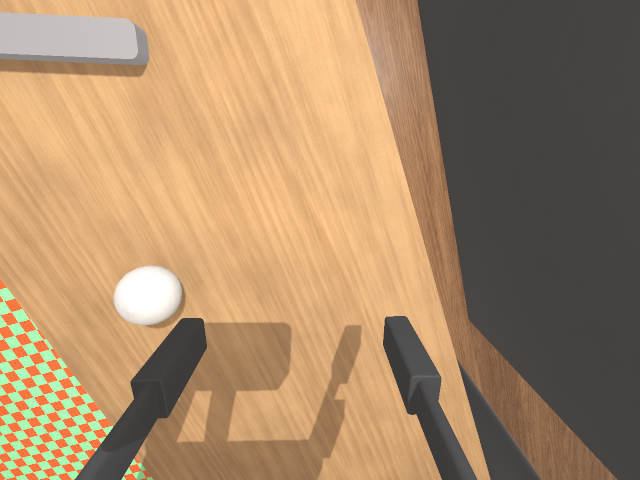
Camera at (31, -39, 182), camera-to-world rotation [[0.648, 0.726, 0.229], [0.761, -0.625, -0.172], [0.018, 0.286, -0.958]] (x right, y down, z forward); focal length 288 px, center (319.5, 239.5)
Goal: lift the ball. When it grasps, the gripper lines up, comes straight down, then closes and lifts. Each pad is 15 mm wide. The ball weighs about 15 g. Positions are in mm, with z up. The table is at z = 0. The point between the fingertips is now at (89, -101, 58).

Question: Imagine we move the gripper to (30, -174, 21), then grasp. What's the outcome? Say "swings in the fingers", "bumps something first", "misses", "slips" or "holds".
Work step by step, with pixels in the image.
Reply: Open fingertips: (73, 301) and (218, 300)
Their height above the table: 21 mm
Way in: clear.
The fingers overlap it by 15 mm from their tips.
Width at the pads: 34 mm
Once gripped, the pads press on it about 10° from head-on.
Weight: about 15 g
Center of mass: (149, 294), 2 mm horizontally from the middle of where it's gripped
The pads can hold that.
Answer: holds
